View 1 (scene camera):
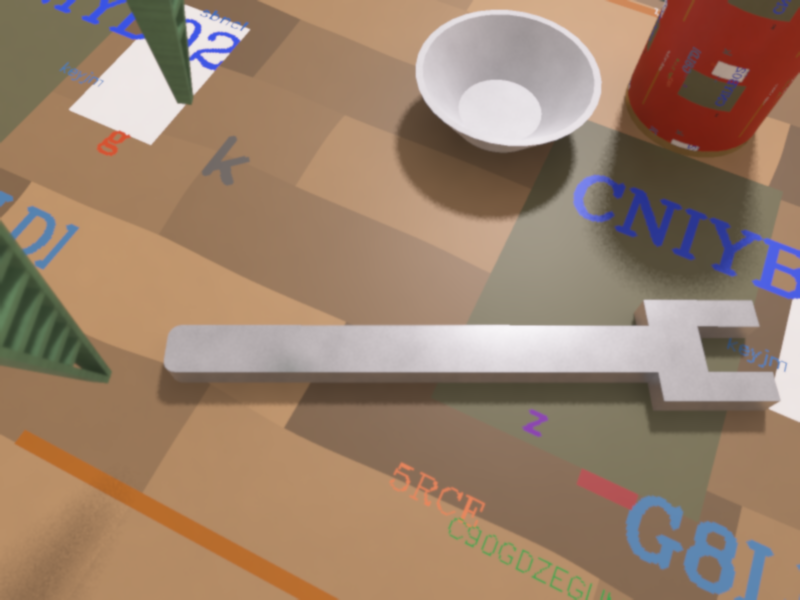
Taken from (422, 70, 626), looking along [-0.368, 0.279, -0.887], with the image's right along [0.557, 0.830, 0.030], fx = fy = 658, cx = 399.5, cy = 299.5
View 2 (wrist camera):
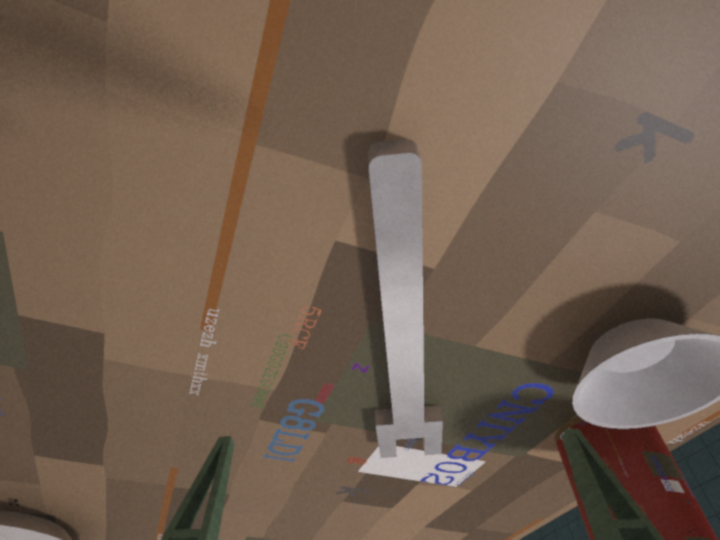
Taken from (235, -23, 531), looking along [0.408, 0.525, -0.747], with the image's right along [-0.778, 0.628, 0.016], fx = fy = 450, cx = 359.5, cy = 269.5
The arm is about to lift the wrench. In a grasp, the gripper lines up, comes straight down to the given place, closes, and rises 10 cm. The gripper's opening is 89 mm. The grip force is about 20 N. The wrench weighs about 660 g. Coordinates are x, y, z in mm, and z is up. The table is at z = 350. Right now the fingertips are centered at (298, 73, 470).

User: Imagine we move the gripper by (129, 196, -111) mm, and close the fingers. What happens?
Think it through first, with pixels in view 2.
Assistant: Open fingertips: (343, 453) and (454, 451)
Their height above the table: 10 mm
Way in: clear.
The fingers overlap it by 3 mm from their tips.
Width at the pads: 47 mm
Once gripped, the pads press on it head-on.
Weight: about 660 g
Center of mass: (404, 357), 118 mm horizontally from the middle of where it's gripped
That's more twist than the pads can resist.
Answer: It swings in the fingers, since they grip too far from its center of mass.

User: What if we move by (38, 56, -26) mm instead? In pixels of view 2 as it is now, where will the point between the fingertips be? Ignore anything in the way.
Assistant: (398, 458)

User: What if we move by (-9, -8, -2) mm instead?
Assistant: (407, 405)

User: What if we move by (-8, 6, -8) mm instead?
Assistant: (431, 408)

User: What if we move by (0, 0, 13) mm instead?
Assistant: (402, 485)
